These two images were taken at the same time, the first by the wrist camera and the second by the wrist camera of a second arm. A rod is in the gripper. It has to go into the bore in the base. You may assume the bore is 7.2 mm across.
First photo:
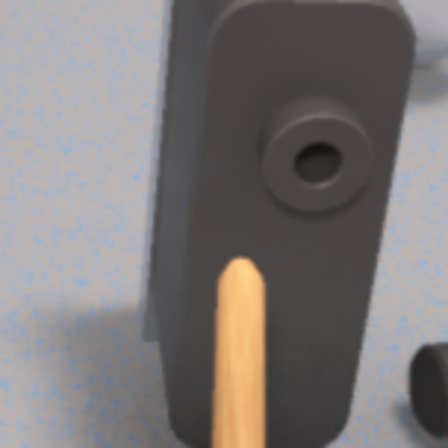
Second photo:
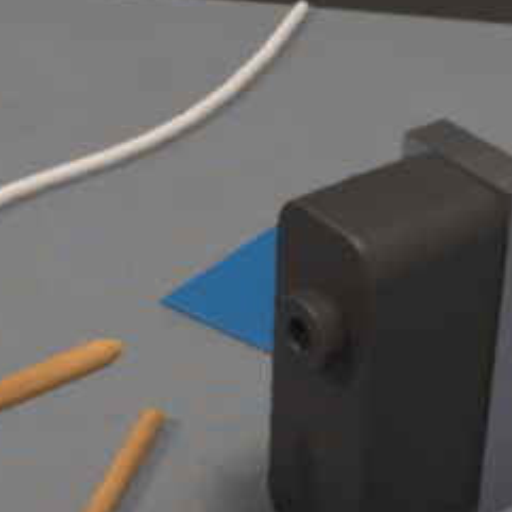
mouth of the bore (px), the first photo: x=318, y=165
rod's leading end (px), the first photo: x=241, y=268
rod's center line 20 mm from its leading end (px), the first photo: x=239, y=370
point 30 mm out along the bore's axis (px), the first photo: x=356, y=269
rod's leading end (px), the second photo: x=118, y=346
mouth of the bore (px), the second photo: x=298, y=335
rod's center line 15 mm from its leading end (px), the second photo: x=49, y=375
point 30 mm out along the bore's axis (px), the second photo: x=178, y=387
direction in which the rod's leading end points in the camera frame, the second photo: [0.82, -0.30, 0.49]
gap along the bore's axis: 33.4 mm
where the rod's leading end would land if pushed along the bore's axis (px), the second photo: x=251, y=292
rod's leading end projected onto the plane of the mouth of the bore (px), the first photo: x=213, y=151
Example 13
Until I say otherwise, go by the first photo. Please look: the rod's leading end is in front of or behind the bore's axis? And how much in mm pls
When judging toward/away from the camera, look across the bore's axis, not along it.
7.6 mm in front
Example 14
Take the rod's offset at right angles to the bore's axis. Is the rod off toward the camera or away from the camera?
toward the camera
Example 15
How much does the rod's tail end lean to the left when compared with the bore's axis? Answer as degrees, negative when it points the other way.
9
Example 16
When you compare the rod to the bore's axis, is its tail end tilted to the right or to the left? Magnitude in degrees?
9° left
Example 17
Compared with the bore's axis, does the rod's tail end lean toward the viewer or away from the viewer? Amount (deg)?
3° away
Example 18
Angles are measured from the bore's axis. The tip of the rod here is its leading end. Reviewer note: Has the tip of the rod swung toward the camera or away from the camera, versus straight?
The tip has swung 3° toward the camera.
